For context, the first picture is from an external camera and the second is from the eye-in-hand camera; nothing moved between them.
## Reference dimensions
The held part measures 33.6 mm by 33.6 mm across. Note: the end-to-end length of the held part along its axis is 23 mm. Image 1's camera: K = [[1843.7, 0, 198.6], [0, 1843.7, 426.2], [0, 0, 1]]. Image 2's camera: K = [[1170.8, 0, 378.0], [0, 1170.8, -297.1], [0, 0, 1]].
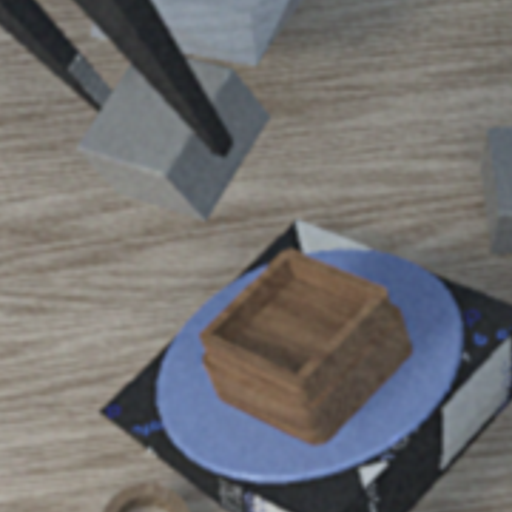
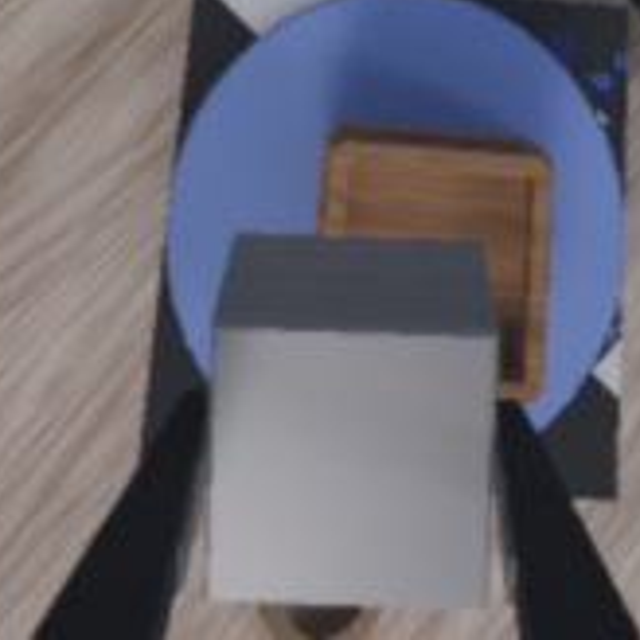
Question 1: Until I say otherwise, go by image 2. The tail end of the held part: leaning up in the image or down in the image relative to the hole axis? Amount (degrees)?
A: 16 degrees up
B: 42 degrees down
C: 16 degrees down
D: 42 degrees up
C

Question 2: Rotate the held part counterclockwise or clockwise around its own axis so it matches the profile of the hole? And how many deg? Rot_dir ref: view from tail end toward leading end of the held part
Clockwise, 3 degrees

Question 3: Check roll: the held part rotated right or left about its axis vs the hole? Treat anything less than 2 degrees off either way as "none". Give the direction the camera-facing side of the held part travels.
Left

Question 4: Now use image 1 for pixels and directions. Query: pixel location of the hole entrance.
(292, 313)

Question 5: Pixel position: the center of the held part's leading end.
(194, 156)

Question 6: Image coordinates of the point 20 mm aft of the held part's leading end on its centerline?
(157, 114)

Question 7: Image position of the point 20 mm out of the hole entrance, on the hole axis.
(273, 263)

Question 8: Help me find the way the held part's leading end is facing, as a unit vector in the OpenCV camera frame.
[0.48, 0.44, 0.75]

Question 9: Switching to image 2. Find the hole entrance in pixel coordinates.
(435, 270)

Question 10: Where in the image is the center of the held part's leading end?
(355, 355)

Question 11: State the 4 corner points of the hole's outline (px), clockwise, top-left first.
(349, 161), (534, 177), (525, 384), (332, 368)

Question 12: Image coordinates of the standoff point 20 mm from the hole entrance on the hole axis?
(445, 296)

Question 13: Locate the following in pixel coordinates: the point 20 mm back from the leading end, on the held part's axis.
(350, 453)

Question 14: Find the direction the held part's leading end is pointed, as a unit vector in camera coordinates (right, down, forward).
[0.01, -0.03, 1.00]

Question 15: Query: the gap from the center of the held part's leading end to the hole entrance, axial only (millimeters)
54.5 mm

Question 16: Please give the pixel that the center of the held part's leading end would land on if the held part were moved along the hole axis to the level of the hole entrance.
(351, 271)

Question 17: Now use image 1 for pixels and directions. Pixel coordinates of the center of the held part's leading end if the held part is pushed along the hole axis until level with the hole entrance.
(251, 300)
